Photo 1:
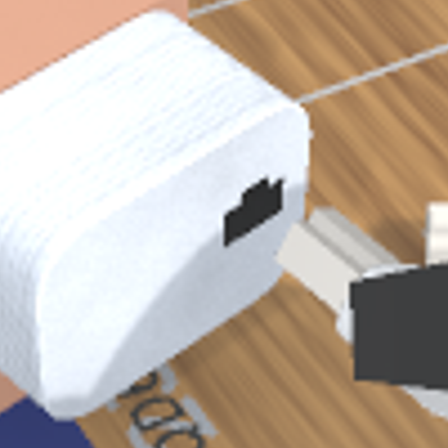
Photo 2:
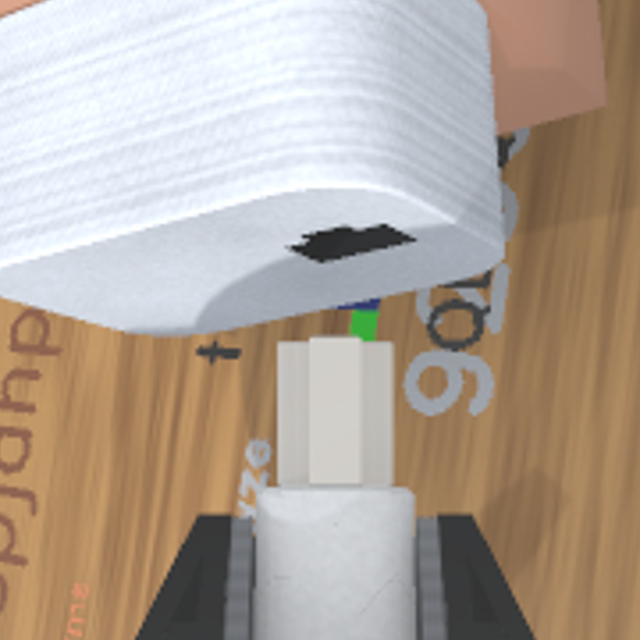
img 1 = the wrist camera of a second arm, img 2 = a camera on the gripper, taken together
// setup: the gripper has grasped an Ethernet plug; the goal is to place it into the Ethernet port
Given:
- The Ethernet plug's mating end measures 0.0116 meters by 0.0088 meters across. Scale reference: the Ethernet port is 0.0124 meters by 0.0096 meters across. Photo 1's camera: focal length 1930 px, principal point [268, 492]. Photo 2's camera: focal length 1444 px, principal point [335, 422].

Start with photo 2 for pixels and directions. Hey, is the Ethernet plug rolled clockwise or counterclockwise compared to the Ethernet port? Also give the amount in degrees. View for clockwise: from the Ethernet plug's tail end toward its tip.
Clockwise, 32 degrees
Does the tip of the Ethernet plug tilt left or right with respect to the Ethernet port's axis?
Right
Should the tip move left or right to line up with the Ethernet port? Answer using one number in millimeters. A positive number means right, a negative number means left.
+2.3
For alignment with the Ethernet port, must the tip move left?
No
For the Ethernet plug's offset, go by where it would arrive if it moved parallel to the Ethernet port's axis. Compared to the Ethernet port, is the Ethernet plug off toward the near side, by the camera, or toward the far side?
Toward the near side, 2.7 mm.
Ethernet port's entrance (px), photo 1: [253, 212]
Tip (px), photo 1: [307, 239]
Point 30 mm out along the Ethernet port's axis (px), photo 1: [397, 321]
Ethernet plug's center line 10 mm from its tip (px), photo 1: [353, 277]
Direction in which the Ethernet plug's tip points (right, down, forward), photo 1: [-0.66, -0.61, 0.44]
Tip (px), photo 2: [335, 347]
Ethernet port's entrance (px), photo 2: [351, 244]
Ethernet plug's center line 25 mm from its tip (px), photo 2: [335, 591]
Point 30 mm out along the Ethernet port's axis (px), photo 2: [367, 524]
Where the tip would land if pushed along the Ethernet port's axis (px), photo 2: [329, 237]
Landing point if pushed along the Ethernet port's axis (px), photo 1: [251, 197]
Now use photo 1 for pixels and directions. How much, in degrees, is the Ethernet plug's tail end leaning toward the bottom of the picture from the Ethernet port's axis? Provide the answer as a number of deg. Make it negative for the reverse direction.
+2
